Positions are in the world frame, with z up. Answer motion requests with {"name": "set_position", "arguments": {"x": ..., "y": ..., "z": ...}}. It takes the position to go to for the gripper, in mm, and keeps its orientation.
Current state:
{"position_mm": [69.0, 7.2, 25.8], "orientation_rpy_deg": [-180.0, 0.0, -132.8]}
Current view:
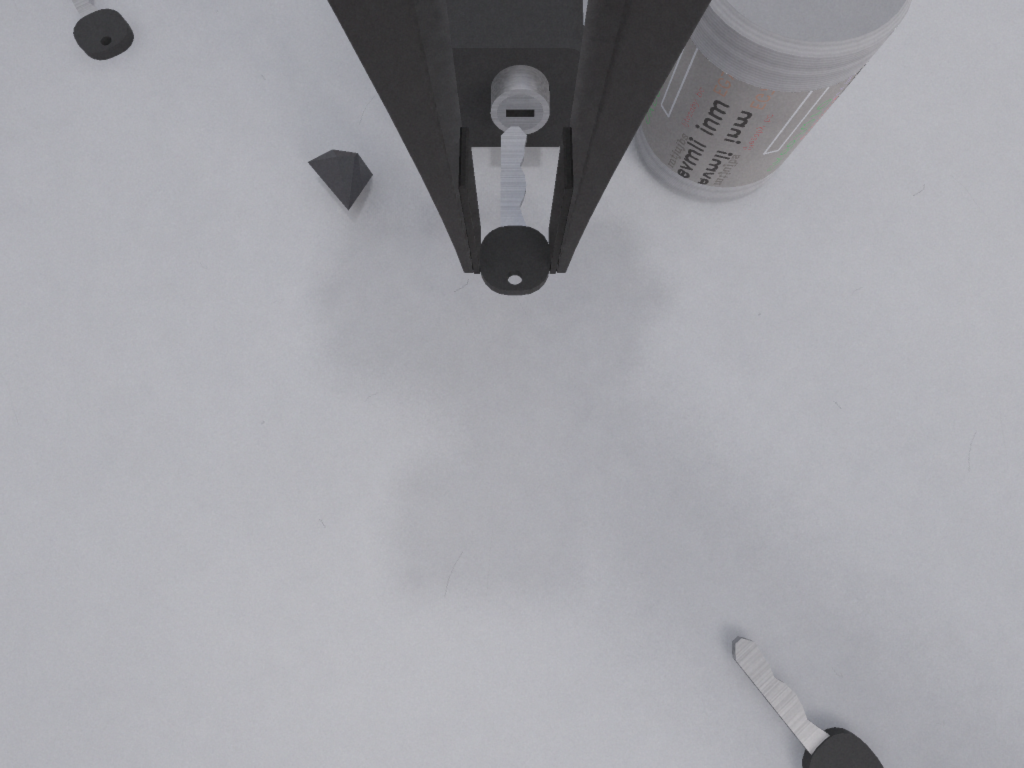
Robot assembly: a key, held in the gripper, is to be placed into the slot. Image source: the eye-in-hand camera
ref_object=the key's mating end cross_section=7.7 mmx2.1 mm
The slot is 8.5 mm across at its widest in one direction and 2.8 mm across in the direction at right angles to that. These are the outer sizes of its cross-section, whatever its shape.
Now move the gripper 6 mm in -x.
{"name": "set_position", "arguments": {"x": 63.0, "y": 7.2, "z": 25.8}}
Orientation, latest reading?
[-180.0, 0.0, -132.8]
